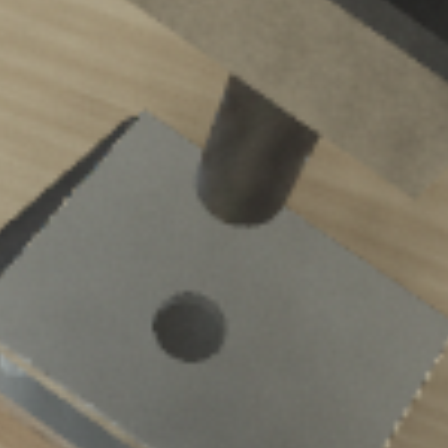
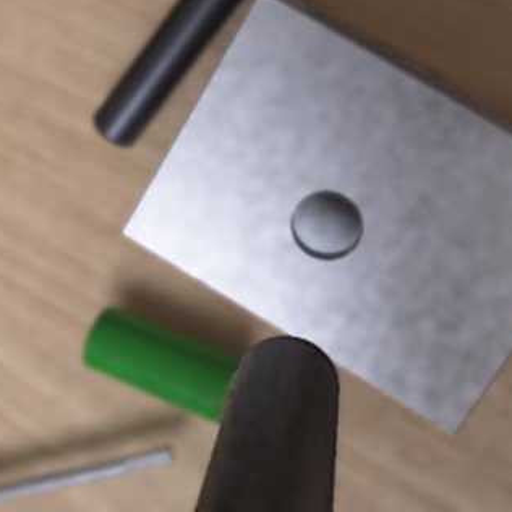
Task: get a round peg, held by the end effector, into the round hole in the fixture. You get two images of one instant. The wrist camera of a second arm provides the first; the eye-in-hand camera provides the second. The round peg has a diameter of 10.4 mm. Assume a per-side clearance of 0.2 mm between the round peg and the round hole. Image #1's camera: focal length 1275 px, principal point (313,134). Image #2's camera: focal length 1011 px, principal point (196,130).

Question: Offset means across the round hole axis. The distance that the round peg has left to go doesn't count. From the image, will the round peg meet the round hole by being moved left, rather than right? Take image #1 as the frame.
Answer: No

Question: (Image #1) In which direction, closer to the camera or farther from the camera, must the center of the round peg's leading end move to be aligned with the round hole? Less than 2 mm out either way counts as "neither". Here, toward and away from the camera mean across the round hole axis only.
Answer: Farther
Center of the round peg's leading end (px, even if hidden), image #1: (240,187)
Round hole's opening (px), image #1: (190,326)
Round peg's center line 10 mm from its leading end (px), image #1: (258,146)
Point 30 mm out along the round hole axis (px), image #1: (224,245)
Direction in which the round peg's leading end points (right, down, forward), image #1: [-0.23, 0.46, 0.85]
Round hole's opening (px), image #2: (326,225)
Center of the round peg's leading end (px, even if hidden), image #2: (288,380)
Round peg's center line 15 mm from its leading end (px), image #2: (275,450)
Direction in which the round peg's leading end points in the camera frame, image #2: [0.16, -0.16, 0.97]
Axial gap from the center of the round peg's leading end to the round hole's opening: 52.1 mm
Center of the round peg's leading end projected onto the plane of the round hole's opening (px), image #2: (315,243)
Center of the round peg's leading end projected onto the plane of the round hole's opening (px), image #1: (176,344)
